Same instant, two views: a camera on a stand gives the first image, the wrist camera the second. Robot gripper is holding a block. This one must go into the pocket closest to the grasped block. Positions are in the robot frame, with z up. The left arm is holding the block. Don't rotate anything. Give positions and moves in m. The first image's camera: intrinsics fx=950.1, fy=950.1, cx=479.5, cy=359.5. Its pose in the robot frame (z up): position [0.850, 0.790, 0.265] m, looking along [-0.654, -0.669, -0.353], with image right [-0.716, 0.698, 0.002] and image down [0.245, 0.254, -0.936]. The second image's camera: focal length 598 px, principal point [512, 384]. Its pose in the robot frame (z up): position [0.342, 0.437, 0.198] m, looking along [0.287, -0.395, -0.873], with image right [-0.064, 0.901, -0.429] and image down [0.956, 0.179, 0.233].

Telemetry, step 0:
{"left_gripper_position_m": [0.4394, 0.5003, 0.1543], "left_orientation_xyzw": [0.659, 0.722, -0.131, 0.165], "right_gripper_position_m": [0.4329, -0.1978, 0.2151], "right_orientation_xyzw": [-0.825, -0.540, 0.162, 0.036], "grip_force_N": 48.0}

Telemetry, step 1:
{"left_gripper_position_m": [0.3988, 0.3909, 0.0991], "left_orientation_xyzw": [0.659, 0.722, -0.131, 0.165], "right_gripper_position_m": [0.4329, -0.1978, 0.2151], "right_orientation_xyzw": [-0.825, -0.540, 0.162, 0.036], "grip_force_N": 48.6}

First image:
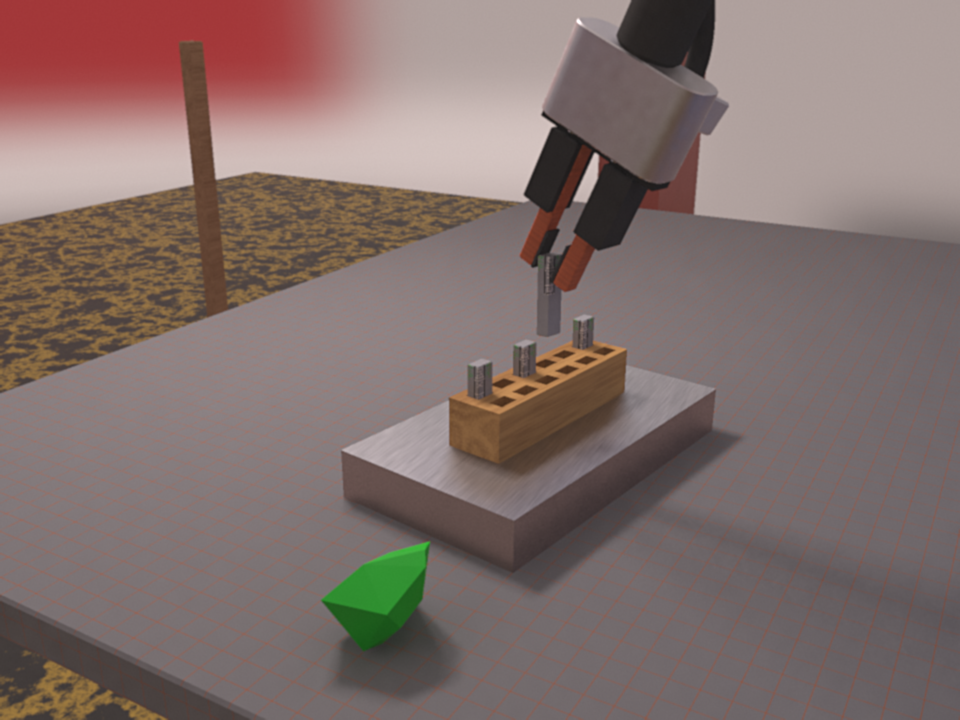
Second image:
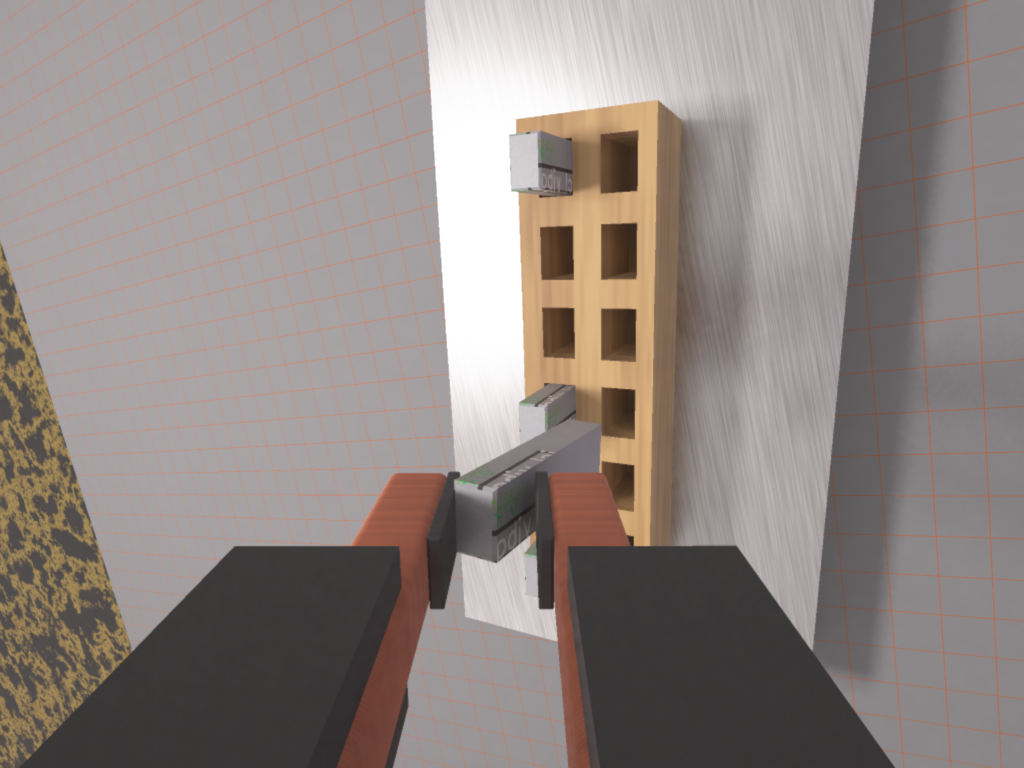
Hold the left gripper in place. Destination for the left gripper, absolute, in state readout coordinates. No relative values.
[0.3988, 0.3909, 0.0991]
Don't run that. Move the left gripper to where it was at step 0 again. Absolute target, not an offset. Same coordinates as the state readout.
[0.4394, 0.5003, 0.1543]
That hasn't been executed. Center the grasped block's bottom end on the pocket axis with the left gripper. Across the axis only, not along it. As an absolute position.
[0.3988, 0.3906, 0.0991]
